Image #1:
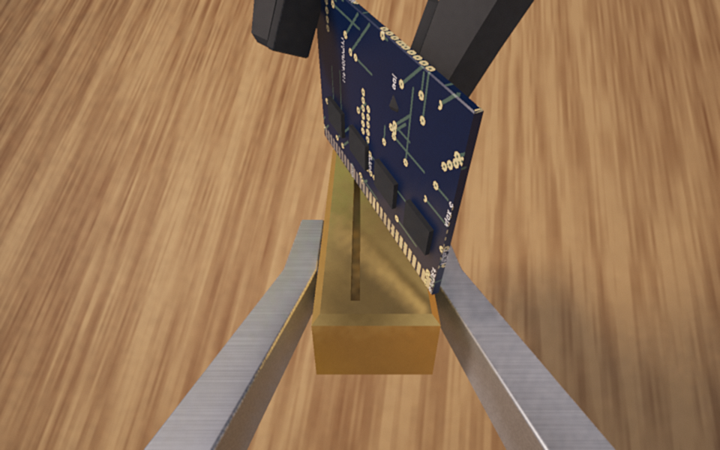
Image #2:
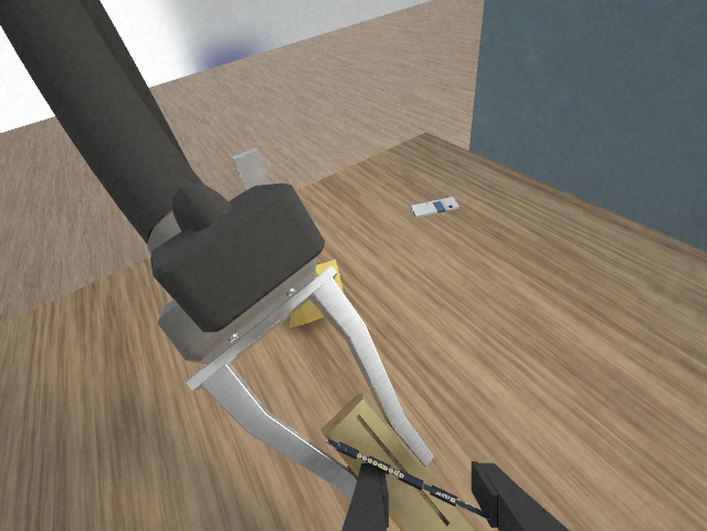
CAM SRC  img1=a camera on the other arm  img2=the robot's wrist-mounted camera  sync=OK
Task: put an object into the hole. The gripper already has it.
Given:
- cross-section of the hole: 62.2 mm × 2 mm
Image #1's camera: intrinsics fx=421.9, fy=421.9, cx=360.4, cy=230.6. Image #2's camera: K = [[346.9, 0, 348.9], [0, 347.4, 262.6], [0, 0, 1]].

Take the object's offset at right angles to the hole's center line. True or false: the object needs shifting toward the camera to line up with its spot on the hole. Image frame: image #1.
False

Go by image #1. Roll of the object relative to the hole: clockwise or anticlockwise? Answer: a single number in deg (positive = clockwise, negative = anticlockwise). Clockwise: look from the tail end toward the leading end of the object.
-24.6

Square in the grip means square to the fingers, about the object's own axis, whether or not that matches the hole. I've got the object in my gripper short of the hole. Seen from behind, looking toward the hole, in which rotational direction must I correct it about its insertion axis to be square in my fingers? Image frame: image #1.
Counter-clockwise

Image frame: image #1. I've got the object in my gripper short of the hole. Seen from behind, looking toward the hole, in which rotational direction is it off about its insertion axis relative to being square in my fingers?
Clockwise

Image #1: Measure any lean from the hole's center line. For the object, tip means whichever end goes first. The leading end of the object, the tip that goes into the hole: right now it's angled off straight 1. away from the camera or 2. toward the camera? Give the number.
1

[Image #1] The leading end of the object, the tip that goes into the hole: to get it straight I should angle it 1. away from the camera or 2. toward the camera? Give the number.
2

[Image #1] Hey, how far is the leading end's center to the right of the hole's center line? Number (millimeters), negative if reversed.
4.0
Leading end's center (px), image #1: (371, 200)
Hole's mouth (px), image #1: (356, 217)
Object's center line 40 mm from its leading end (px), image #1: (376, 43)
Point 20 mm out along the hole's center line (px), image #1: (356, 149)
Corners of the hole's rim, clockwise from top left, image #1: (354, 164), (360, 164), (360, 298), (350, 298)
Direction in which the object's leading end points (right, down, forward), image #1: [0.00, 0.67, 0.75]
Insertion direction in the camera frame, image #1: [0.00, 0.80, 0.60]
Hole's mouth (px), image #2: (401, 468)
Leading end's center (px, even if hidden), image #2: (394, 472)
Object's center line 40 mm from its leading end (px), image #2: (408, 478)
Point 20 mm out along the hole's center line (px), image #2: (414, 478)
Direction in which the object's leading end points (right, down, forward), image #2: [0.00, 0.48, 0.88]
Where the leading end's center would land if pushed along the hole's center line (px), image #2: (390, 469)
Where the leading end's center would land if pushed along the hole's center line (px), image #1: (371, 225)
